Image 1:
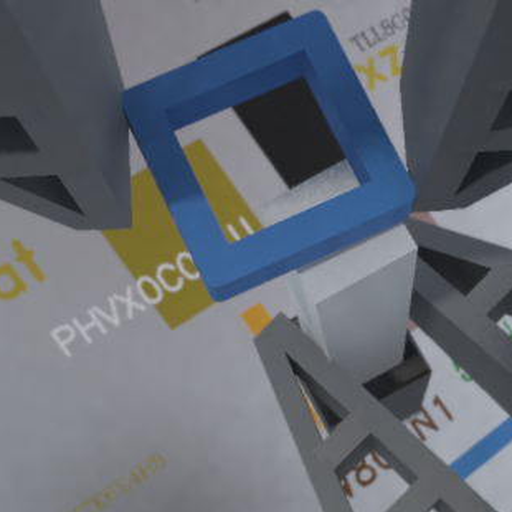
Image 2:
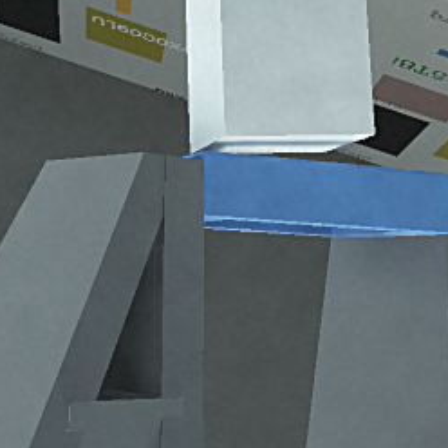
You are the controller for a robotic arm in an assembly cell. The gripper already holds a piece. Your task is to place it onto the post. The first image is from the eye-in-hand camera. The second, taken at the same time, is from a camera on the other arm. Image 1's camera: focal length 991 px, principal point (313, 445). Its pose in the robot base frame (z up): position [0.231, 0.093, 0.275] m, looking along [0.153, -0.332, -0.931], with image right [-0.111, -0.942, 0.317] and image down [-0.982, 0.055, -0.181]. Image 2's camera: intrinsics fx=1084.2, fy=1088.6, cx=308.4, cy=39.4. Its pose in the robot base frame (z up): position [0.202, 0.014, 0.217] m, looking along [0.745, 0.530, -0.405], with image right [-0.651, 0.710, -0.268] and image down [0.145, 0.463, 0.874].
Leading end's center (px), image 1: (268, 167)
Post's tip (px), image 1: (338, 226)
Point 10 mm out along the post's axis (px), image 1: (334, 188)
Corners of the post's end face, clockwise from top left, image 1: (260, 206), (361, 150), (417, 247), (315, 304)
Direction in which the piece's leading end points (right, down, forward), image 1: [-0.02, 0.17, 0.99]
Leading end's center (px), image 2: (287, 172)
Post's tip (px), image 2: (278, 144)
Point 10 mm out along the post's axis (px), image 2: (285, 281)
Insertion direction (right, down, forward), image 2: [-0.05, -0.98, 0.20]
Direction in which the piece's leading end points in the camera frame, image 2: [0.05, -0.98, 0.22]
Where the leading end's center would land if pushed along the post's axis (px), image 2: (287, 155)
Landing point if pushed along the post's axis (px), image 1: (270, 172)

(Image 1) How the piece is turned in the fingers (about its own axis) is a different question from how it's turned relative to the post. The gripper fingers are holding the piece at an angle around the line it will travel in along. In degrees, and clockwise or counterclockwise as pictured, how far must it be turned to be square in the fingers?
21.7 degrees, clockwise

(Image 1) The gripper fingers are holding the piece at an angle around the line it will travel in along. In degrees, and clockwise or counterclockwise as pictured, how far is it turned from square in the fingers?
21.7 degrees, counterclockwise

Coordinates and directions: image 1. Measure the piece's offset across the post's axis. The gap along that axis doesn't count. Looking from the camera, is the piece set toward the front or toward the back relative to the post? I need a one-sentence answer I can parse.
It is set toward the back.

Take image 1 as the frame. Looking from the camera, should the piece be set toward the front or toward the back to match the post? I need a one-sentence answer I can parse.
It should be set toward the front.

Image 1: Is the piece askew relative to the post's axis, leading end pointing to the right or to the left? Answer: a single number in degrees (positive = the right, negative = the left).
-5.2

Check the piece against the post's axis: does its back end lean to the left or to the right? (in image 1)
Right

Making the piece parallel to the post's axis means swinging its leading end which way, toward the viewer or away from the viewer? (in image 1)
Away

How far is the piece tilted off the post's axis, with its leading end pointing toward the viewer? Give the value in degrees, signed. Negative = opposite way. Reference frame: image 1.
2.8

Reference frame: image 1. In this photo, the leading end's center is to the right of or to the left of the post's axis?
Left

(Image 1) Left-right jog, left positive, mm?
-5 mm

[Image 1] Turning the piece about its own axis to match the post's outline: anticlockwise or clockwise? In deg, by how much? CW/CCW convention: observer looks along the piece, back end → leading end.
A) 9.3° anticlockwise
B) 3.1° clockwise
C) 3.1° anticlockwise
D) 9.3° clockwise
C
